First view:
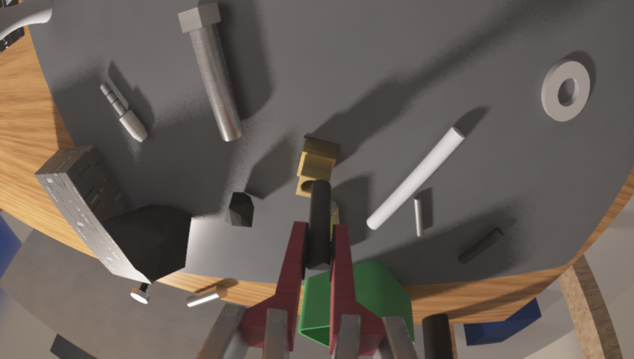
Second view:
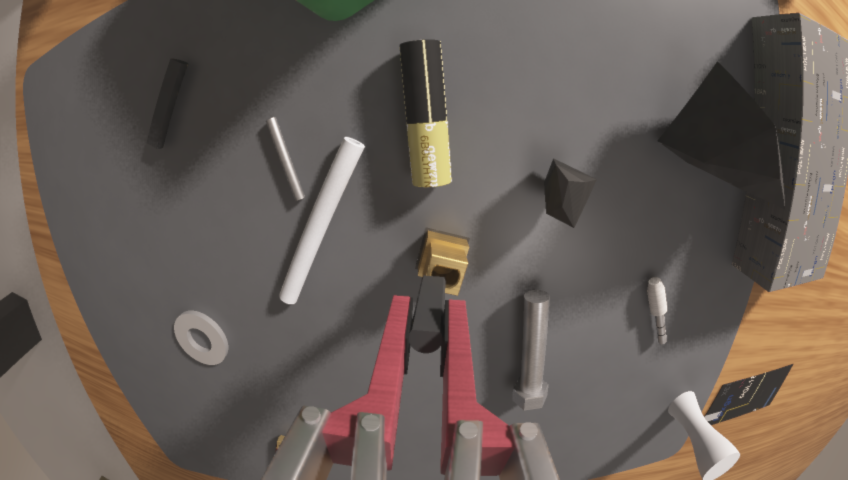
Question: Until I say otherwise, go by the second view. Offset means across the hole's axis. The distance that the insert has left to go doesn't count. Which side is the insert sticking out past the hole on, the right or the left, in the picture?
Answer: left
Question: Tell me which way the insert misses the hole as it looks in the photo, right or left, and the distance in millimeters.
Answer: Left, 5.6 millimeters
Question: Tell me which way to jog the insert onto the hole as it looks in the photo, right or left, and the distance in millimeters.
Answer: Right, 5.6 millimeters
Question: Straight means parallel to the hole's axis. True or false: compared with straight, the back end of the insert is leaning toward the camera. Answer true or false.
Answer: true
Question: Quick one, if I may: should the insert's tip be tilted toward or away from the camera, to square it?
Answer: Toward
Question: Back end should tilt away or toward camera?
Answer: away
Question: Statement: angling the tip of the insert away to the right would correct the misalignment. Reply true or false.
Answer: false
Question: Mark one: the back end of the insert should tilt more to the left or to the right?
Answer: right
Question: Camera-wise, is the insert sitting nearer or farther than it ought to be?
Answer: farther
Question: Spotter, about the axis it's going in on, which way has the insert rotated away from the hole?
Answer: Counterclockwise
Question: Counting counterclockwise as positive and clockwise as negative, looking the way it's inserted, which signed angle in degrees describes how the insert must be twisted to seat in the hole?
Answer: -11°
